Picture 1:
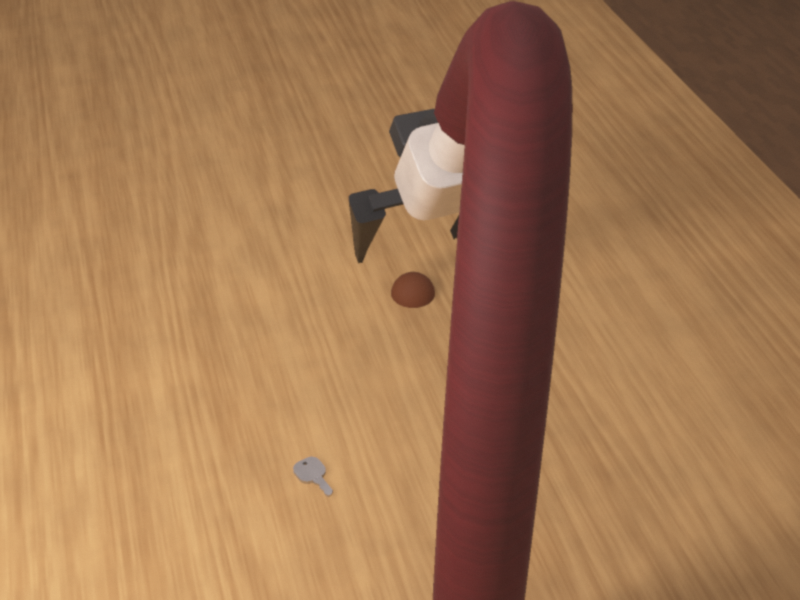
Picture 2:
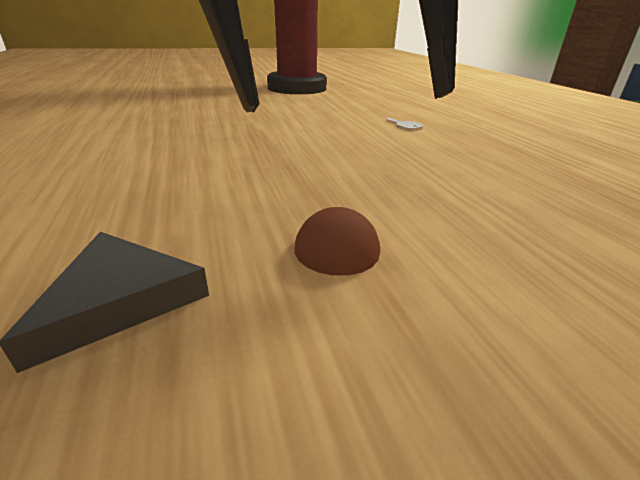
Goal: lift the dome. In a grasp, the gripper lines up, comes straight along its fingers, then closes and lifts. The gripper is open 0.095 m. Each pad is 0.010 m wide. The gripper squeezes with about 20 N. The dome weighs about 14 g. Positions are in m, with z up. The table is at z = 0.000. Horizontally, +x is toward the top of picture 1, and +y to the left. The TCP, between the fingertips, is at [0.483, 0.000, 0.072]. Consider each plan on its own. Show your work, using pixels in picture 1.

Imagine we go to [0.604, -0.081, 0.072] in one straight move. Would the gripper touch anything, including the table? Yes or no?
Path of the gripper's tip: [406, 246] to [484, 176]
Height above the table: 0.072 m to 0.072 m
Nothing is in the way.
Answer: No

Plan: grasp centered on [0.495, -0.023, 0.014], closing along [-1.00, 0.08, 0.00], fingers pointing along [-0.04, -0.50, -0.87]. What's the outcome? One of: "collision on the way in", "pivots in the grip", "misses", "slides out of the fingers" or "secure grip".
Open fingertips: [426, 315] and [432, 256]
Their height above the table: 0.014 m
Way in: clear.
The fingers overlap it by 0.011 m from their tips.
They meet a corner or a slope.
That's too steep for friction to hold.
Answer: slides out of the fingers
